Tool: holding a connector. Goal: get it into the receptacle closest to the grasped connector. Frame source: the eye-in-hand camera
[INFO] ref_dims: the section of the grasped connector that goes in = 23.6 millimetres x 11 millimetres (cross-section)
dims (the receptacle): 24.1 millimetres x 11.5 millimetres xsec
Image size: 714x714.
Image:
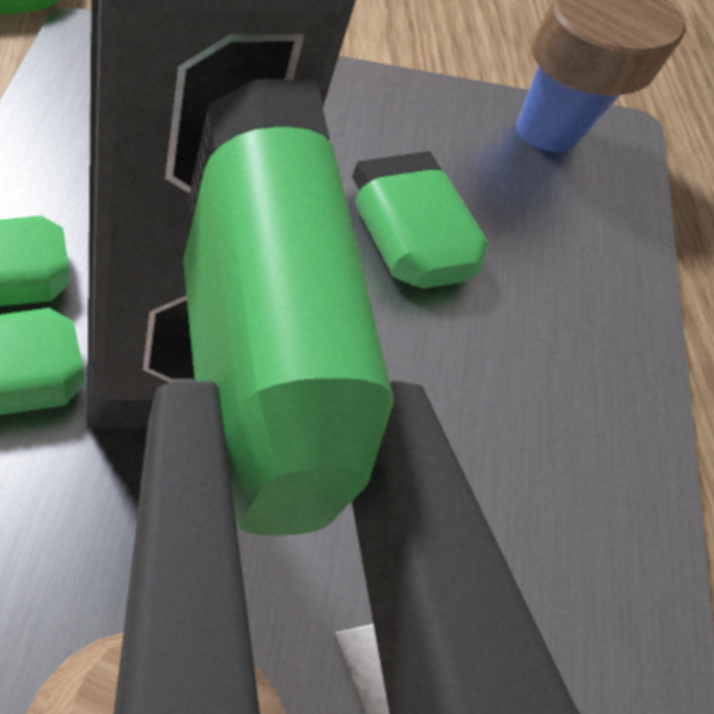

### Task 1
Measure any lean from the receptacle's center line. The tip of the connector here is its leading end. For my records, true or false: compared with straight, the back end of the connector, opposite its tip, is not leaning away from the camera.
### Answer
False
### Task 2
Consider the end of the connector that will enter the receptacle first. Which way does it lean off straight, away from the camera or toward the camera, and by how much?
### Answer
Toward the camera, 4°
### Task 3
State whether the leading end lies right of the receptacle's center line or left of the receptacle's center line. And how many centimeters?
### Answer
Right, 0.2 cm
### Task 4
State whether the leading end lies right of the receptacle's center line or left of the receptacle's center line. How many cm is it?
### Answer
Right, 0.2 cm
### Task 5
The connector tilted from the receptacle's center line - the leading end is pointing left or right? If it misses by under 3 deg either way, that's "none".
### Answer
none
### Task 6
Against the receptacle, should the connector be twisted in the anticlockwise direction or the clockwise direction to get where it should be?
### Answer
anticlockwise
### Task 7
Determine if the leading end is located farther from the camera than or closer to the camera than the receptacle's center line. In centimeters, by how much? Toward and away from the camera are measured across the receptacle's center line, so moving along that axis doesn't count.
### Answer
Farther, 0.2 cm
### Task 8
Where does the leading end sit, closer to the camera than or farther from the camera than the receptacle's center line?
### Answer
Farther
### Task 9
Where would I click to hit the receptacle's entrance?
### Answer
(226, 126)
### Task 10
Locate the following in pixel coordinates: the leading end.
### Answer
(243, 154)
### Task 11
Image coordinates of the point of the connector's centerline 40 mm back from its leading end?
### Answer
(293, 467)
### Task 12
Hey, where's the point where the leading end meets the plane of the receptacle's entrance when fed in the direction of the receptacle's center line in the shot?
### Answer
(240, 133)
